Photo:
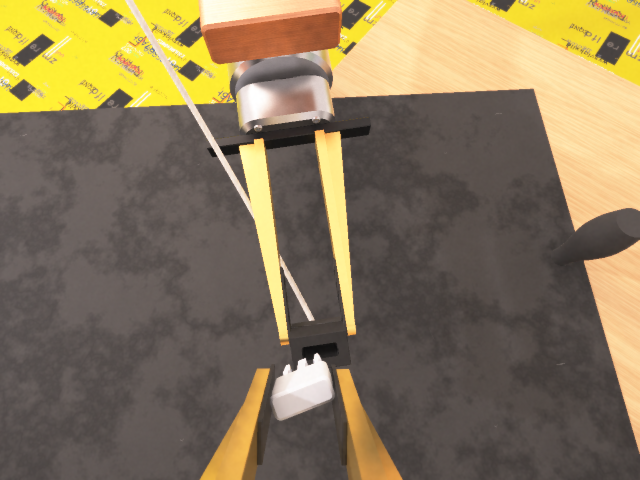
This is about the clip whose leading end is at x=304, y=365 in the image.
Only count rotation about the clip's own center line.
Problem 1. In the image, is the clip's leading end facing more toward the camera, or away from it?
Away
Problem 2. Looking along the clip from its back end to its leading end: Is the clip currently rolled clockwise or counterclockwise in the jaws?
Counterclockwise
